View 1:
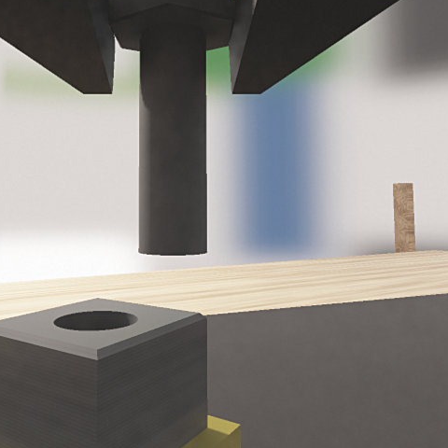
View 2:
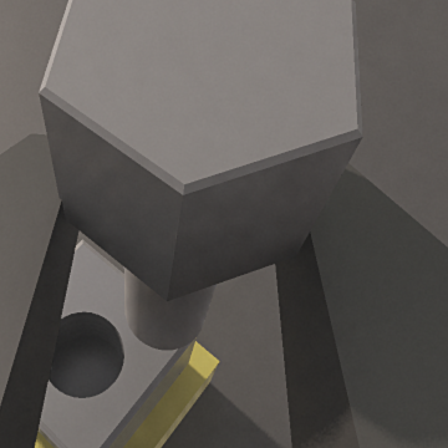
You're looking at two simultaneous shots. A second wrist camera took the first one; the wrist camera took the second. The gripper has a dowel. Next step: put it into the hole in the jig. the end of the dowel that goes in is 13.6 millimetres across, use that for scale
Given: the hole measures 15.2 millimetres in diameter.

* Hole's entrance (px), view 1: [96, 319]
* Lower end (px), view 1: [172, 252]
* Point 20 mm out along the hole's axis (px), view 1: [97, 209]
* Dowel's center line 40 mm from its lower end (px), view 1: [172, 53]
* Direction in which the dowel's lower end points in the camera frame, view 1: [0.00, 1.00, -0.08]
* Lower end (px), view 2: [164, 309]
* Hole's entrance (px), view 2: [82, 353]
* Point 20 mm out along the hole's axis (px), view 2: [75, 318]
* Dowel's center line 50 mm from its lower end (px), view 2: [188, 150]
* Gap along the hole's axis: 12 mm
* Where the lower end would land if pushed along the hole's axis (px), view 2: [161, 329]
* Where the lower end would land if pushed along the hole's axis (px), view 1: [172, 312]
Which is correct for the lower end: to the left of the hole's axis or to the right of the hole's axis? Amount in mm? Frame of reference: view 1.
Right, 14 mm
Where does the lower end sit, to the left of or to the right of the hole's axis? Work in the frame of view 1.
Right
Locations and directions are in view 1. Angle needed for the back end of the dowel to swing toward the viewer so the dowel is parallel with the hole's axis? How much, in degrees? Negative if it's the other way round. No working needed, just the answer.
0.0
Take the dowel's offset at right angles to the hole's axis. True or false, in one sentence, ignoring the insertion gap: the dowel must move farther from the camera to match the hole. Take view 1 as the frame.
False, it must not move farther from the camera.
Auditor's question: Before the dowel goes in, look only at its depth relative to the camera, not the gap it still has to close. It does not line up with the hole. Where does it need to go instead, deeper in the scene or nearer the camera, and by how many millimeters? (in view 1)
Nearer the camera, 5 mm
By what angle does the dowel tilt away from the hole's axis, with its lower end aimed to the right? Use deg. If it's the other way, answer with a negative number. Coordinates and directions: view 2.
0.0
